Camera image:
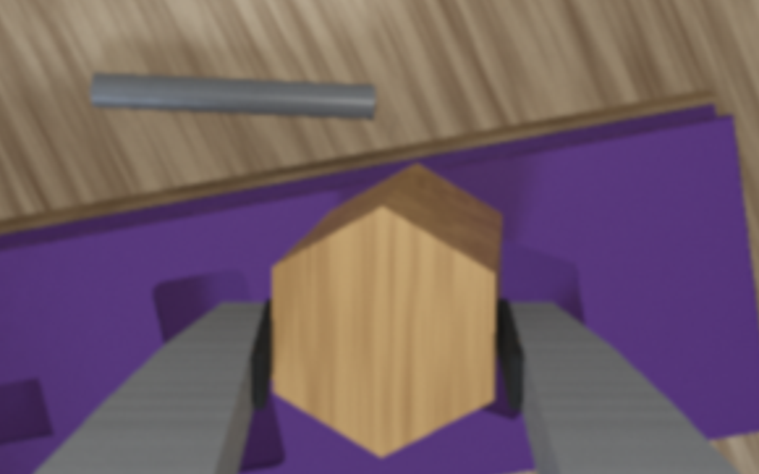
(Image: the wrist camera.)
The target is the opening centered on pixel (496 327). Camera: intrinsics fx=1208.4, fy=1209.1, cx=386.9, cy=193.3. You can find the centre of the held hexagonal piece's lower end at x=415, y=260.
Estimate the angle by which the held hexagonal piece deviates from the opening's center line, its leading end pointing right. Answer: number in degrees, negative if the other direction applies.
5

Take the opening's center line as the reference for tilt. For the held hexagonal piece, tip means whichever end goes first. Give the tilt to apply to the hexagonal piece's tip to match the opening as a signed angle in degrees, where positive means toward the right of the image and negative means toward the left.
-5°

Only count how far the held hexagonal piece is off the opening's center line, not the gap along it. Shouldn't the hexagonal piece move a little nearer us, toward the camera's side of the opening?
No

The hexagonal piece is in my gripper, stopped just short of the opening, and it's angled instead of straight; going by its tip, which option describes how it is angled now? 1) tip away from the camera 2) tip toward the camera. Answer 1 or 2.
1

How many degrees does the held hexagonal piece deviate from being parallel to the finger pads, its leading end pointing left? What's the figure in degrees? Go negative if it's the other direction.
-6

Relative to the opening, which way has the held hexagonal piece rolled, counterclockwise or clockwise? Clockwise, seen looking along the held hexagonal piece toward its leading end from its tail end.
clockwise

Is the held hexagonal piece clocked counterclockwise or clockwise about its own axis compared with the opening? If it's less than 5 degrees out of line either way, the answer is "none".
clockwise
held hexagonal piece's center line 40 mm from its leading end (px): x=388, y=320
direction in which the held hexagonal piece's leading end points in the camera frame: [0.11, -0.14, 0.98]
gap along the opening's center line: 4.6 mm
